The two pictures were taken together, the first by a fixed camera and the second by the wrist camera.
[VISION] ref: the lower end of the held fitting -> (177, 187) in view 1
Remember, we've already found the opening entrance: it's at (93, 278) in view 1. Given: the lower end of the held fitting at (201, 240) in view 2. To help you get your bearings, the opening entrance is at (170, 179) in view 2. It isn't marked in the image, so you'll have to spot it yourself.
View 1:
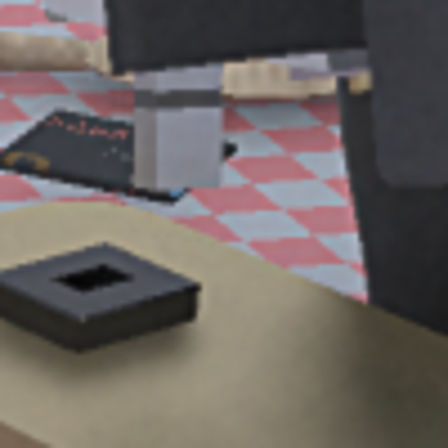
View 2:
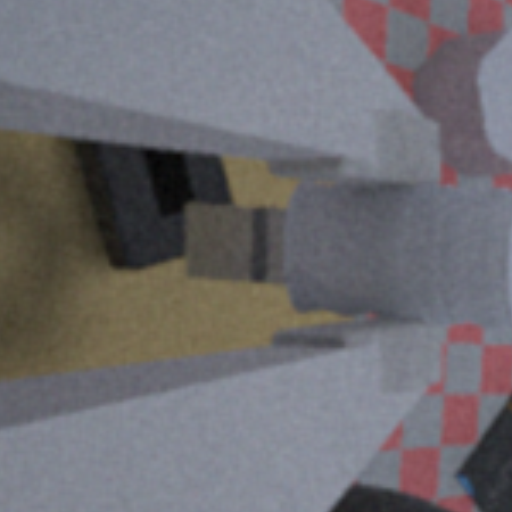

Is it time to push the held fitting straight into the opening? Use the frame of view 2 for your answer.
No. Swing the held fitting's rear end 5° toward the top of the picture and 15° nearer to the camera, pivoting on its tip. Roll it 15° anticlockwise, as seen from its rear end. Move the held fitting 7.4 mm toward the top of the picture and 4.0 mm further from the camera. Then guide it straight in.
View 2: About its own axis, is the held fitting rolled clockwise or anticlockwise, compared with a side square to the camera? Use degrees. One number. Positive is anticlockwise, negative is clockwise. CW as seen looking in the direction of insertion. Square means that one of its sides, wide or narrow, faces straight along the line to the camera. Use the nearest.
+3
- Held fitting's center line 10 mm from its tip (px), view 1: (178, 100)
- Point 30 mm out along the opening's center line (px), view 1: (117, 32)
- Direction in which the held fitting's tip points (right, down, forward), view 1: [0.02, 0.99, 0.16]
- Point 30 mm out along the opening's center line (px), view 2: (327, 167)
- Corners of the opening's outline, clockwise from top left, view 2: (141, 149), (180, 141), (198, 208), (160, 218)
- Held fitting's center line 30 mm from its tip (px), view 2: (428, 254)
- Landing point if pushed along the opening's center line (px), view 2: (145, 241)
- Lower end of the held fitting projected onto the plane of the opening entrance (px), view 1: (167, 281)
